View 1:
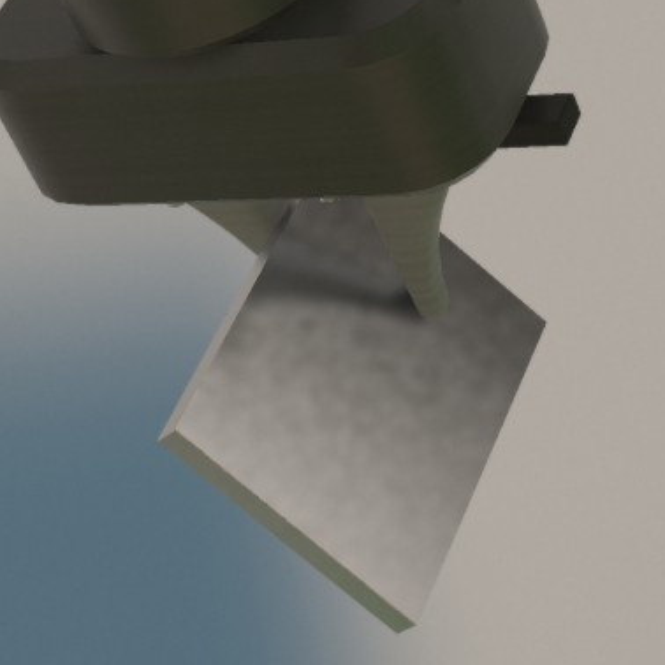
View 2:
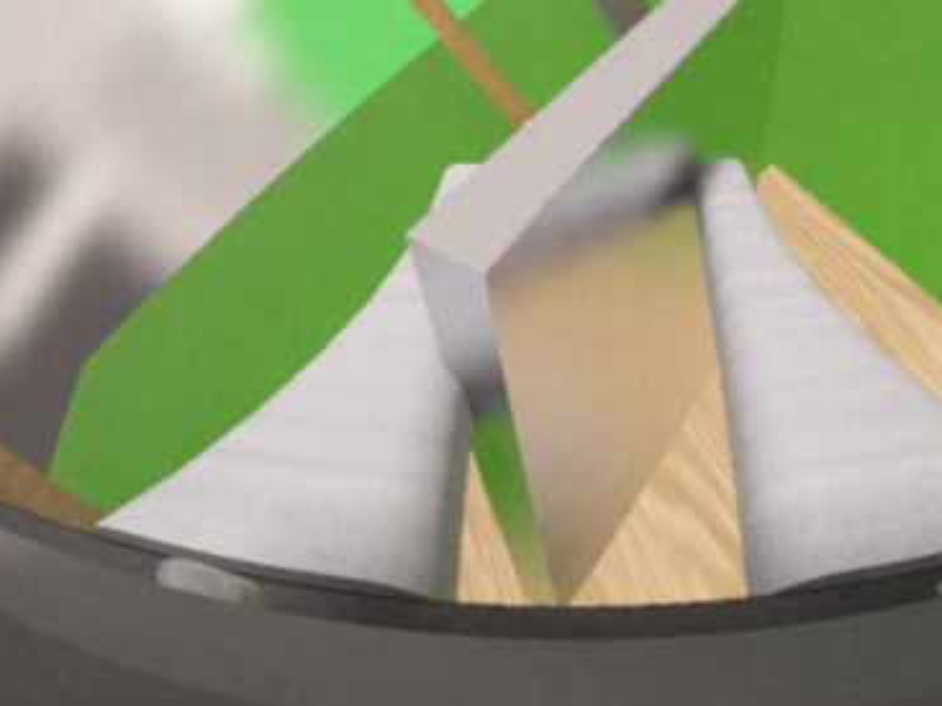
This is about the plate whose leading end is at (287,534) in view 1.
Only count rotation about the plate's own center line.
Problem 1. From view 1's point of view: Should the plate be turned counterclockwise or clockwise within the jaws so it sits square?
clockwise

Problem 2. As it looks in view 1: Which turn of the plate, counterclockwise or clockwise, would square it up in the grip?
clockwise
